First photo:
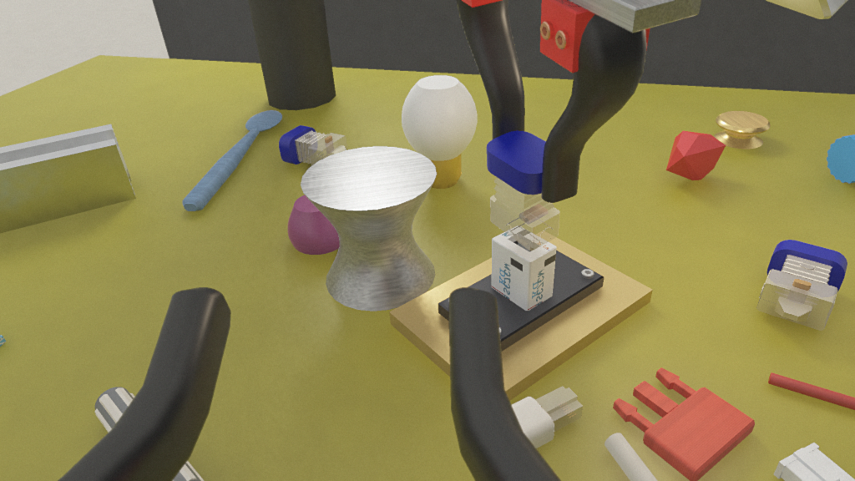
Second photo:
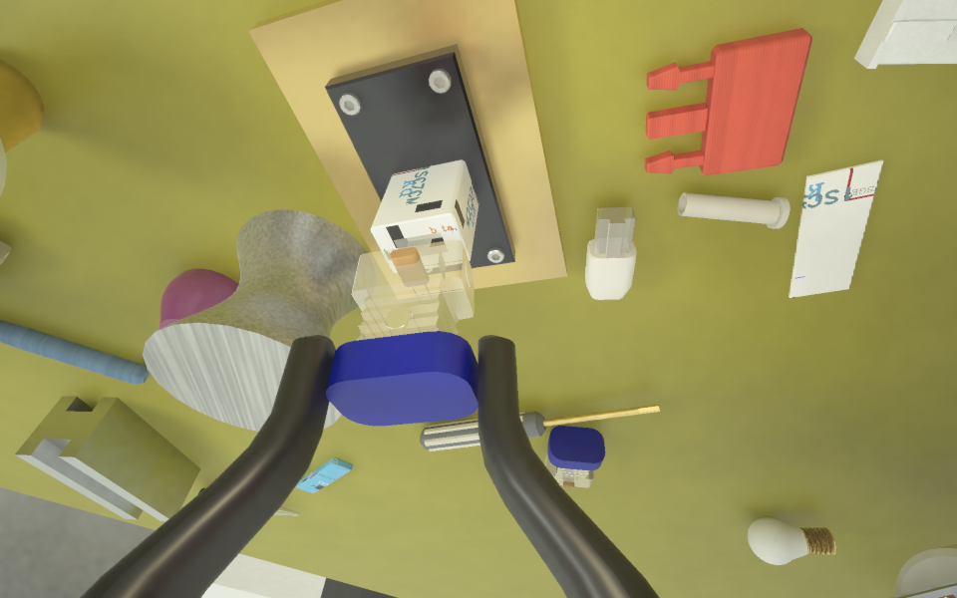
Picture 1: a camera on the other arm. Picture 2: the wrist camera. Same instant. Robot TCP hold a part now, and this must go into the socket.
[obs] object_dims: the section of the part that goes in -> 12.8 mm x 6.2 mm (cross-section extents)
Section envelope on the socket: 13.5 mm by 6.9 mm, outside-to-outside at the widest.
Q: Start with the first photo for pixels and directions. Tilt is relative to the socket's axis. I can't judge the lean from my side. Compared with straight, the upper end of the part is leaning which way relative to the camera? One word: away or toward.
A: toward

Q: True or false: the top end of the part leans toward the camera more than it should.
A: True

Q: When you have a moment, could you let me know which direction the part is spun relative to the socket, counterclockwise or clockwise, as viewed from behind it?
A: Clockwise

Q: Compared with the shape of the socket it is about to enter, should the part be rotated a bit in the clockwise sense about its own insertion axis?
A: No

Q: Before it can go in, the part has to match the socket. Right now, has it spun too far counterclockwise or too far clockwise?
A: clockwise

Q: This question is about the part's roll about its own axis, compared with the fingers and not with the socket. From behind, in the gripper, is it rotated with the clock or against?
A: against
